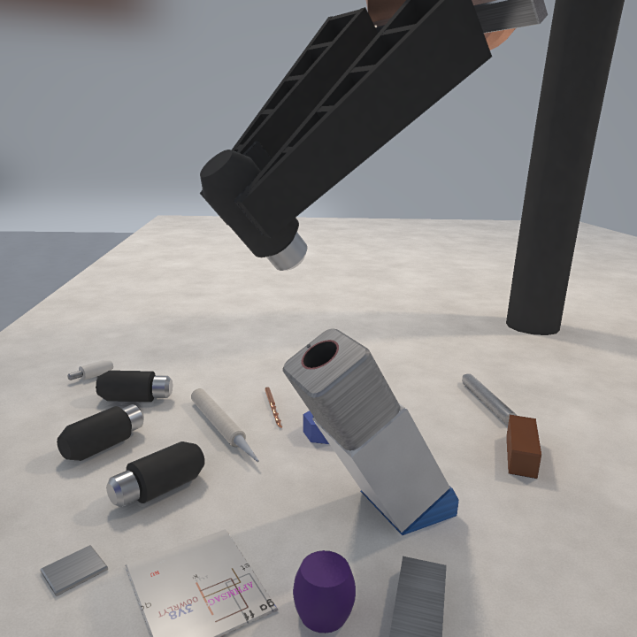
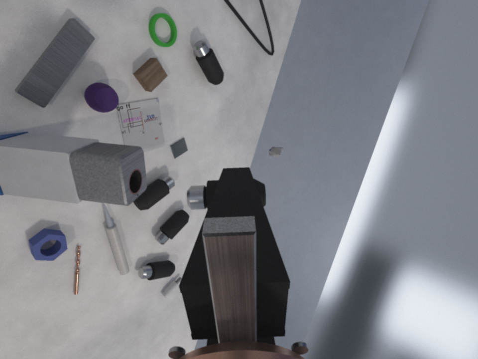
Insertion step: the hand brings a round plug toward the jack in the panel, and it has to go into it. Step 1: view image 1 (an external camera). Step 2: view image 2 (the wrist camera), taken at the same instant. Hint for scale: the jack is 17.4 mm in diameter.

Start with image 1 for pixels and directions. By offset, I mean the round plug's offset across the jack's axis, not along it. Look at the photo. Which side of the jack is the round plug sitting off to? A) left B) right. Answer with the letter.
B

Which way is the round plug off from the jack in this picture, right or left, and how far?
Right, 11.8 mm

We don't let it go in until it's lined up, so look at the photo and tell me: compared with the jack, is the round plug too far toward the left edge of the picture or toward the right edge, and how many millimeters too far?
Toward the right edge, 11.8 mm

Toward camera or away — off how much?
4.3 mm away from the camera.

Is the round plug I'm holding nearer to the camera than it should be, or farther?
It's farther than it should be.

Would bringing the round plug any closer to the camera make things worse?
No

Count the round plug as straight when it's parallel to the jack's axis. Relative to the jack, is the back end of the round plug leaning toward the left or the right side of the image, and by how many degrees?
Toward the left side, 8 degrees

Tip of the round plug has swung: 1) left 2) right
2

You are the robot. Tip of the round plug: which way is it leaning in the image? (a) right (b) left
a

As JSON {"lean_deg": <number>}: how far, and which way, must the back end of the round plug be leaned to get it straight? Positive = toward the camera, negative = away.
{"lean_deg": -7}
